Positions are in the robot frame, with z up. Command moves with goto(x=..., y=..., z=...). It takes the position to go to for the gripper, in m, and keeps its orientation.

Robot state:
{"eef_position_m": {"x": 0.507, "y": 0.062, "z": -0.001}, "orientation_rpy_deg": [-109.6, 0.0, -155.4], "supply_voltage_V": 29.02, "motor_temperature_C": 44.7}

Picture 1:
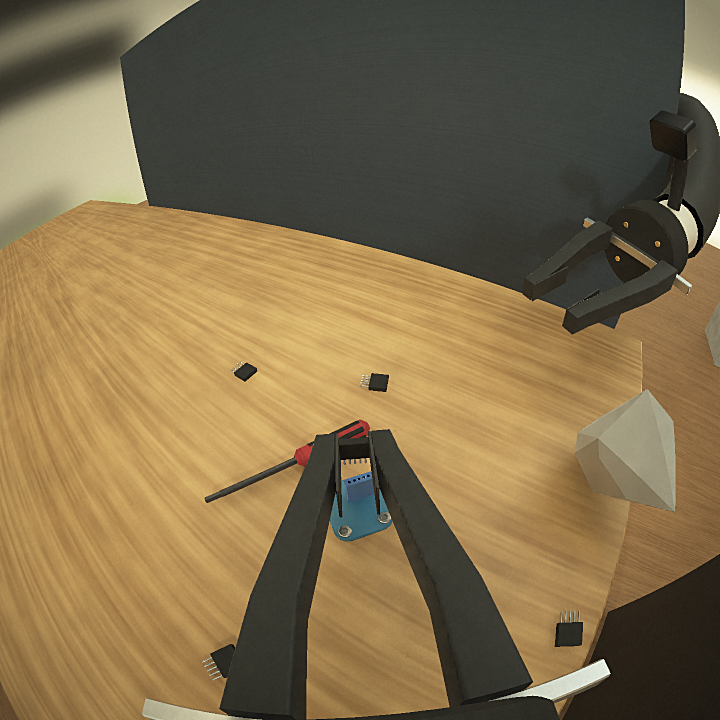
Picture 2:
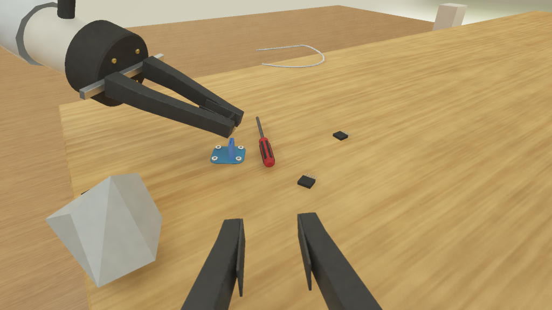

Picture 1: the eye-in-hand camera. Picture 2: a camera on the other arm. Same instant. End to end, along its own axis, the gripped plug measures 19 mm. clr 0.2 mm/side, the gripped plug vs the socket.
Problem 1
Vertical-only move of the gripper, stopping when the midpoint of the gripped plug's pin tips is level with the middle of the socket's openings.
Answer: goto(x=0.507, y=0.062, z=-0.012)
